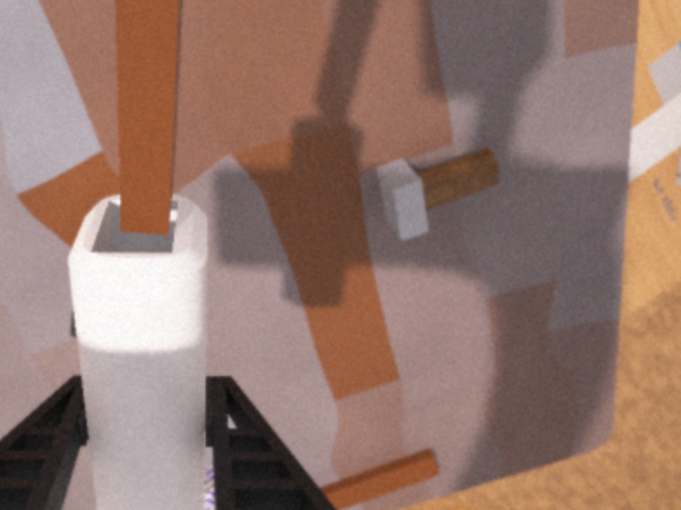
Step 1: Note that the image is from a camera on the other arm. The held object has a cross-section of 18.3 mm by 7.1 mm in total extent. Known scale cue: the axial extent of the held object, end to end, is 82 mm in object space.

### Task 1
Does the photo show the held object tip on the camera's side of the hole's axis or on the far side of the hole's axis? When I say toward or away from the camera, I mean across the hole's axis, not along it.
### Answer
far side

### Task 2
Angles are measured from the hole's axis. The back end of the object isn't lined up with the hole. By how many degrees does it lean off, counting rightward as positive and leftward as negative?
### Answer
+3°

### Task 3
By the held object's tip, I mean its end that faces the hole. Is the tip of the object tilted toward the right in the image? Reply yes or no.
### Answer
no

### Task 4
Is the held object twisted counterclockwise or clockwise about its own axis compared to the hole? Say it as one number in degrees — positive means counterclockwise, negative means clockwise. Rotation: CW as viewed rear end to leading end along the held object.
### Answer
0

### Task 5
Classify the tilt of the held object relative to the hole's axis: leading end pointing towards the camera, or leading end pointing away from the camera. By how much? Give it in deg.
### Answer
17° away

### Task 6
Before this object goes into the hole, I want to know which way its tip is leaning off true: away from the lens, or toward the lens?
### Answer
Away from the lens
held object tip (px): (149, 197)
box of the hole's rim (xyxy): [90, 199, 178, 253]
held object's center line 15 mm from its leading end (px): (150, 104)
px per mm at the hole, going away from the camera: 2.3
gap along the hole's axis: 2.9 mm
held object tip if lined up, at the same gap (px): (137, 205)
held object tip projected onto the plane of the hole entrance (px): (149, 215)
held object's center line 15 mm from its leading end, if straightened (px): (145, 93)
